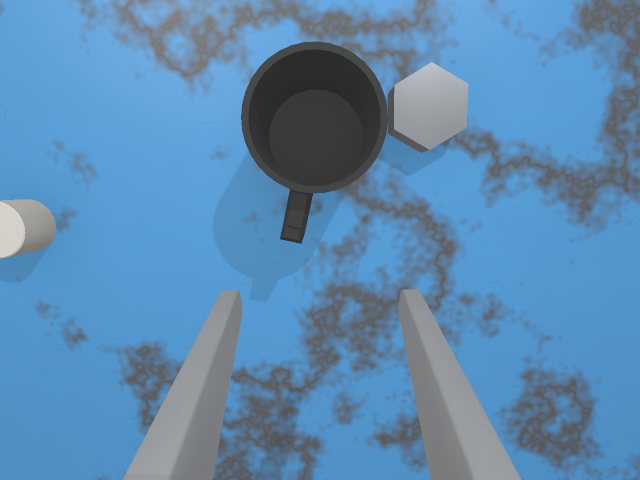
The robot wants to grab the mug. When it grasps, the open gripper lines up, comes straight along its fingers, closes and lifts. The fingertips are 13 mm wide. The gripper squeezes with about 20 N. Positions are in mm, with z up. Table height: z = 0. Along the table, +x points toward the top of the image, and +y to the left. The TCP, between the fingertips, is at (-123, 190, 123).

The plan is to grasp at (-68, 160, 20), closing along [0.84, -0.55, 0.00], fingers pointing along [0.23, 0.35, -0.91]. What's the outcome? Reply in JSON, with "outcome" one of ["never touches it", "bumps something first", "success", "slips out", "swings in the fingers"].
{"outcome": "bumps something first"}
